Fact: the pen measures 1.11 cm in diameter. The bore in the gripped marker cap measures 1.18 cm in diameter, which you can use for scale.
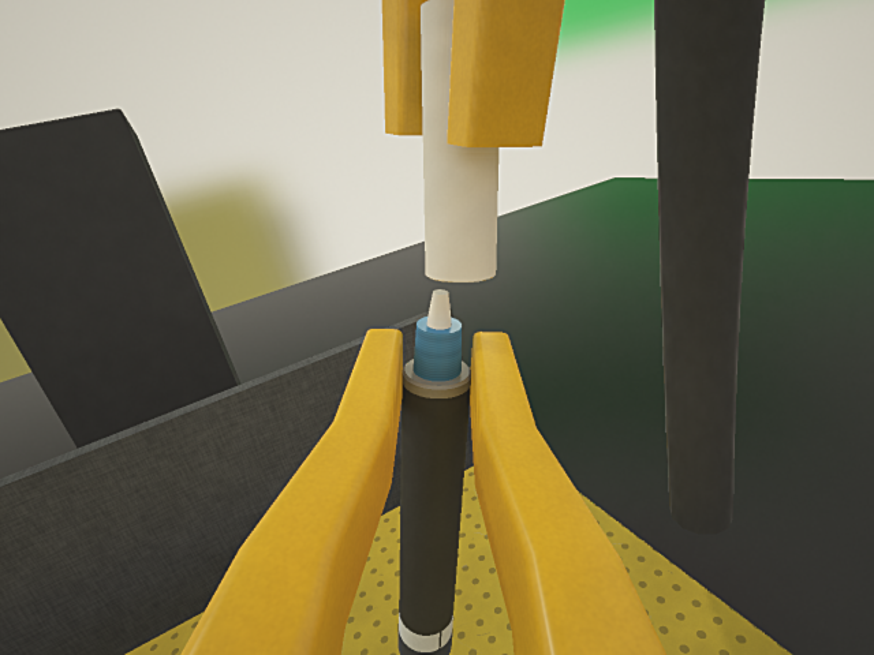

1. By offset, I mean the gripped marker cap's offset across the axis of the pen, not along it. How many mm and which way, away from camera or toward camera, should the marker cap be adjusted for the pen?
4.6 mm toward the camera.

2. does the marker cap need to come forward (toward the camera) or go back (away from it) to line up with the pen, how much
forward, 4.6 mm

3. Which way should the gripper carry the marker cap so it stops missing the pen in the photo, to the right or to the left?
It should carry it to the left.

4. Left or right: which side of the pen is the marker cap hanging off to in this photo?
right

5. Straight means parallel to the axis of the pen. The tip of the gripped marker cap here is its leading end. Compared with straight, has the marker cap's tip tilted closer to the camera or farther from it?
Closer to the camera.

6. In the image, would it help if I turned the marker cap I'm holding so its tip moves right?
No

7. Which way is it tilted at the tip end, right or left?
right

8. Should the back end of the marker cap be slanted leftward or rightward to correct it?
It should be slanted rightward.
